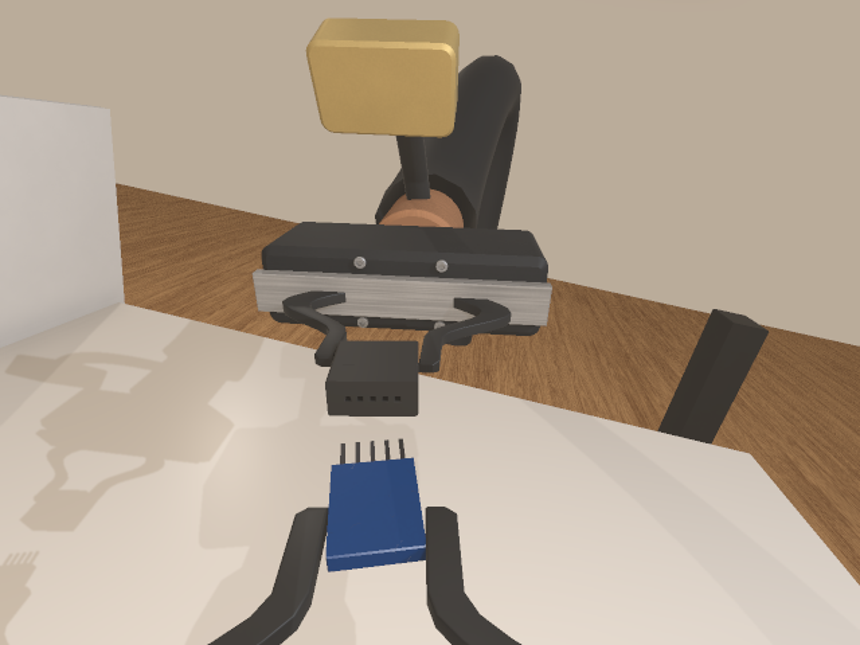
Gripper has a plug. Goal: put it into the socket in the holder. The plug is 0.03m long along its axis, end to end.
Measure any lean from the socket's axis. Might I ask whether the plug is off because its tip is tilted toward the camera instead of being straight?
Yes
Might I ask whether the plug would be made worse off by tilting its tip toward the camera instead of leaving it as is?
Yes
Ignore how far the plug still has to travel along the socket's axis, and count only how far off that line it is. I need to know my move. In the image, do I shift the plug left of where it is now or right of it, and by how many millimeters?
Left of it, 1.6 mm
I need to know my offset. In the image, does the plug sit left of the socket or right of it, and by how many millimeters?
Right of it, 1.6 mm
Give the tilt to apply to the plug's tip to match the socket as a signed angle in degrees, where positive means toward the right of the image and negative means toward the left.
+7°
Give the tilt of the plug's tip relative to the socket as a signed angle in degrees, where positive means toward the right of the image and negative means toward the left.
-7°
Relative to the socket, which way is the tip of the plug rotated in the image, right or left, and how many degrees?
Left, 7 degrees
